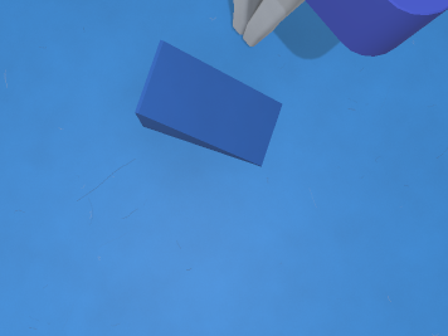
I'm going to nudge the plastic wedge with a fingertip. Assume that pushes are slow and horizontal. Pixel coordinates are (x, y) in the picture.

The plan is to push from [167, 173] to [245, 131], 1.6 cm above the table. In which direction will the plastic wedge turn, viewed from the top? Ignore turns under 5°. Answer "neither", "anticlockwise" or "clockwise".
anticlockwise
